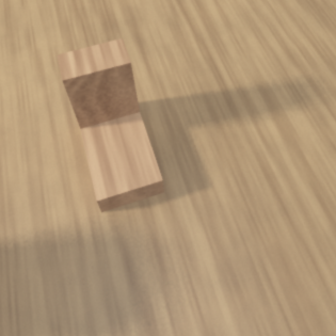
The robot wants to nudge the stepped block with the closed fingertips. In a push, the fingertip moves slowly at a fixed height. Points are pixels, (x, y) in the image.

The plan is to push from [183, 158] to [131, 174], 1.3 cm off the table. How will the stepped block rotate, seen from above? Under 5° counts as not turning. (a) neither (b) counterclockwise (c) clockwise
c
